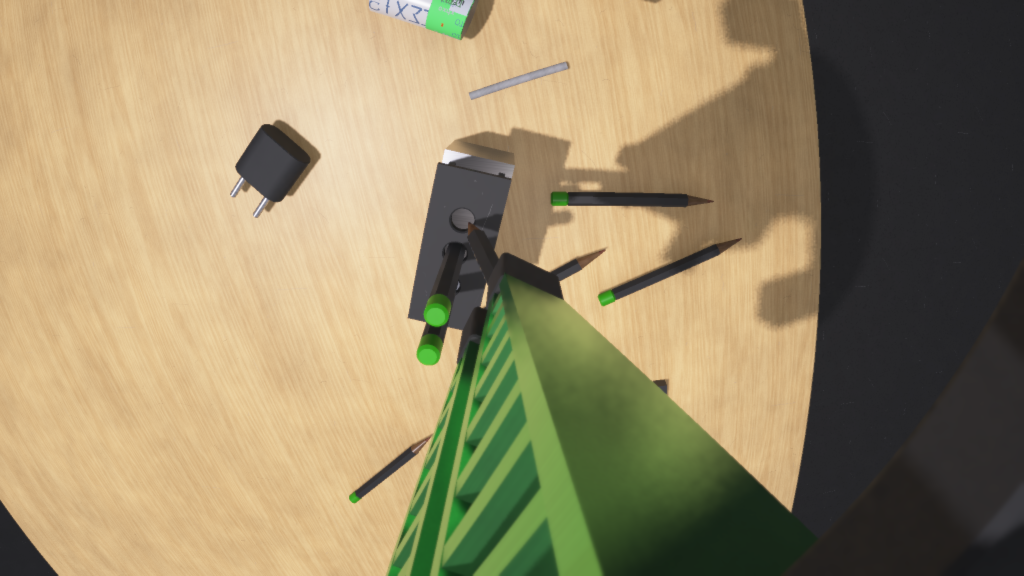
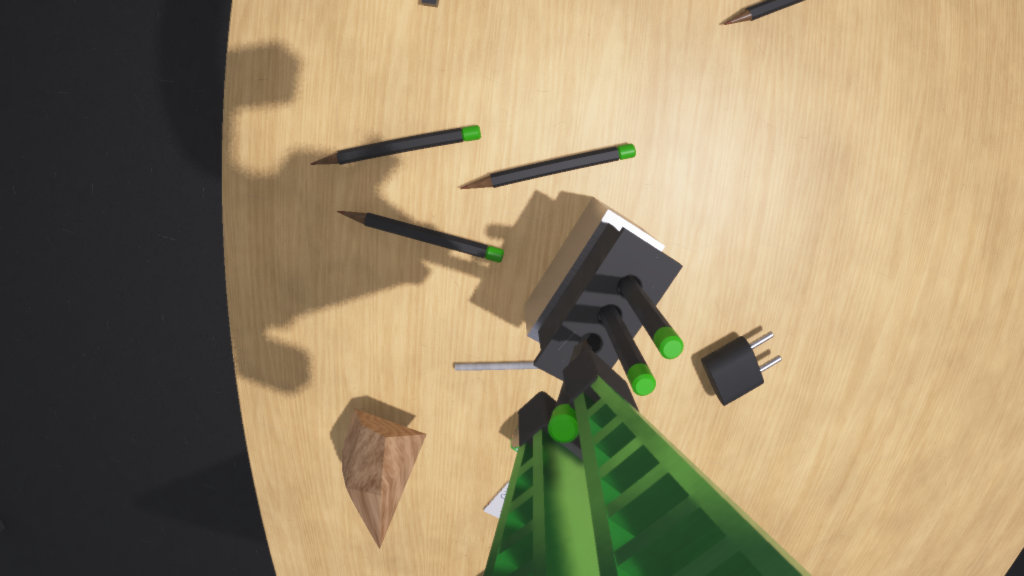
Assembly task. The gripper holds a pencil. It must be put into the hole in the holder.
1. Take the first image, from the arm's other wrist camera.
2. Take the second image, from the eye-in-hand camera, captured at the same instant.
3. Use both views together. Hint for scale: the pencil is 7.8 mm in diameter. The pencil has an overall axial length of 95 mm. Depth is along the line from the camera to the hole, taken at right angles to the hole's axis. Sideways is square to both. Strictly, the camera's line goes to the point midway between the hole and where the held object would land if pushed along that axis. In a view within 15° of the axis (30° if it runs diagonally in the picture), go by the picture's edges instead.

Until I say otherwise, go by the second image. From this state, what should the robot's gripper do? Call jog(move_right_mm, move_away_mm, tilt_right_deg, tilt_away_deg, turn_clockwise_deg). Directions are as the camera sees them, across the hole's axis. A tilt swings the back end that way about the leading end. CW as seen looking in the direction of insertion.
jog(1.7, 2.4, 7, 13, 0)
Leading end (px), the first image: (469, 222)
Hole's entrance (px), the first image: (462, 220)
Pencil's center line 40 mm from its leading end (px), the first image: (489, 263)
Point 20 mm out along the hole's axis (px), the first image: (457, 234)
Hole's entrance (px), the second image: (590, 344)
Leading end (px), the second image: (585, 341)
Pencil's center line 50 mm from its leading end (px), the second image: (576, 376)
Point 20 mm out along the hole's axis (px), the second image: (598, 365)
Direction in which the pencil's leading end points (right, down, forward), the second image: [0.20, -0.14, 0.97]
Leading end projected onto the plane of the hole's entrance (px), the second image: (585, 340)
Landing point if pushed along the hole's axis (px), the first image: (469, 222)
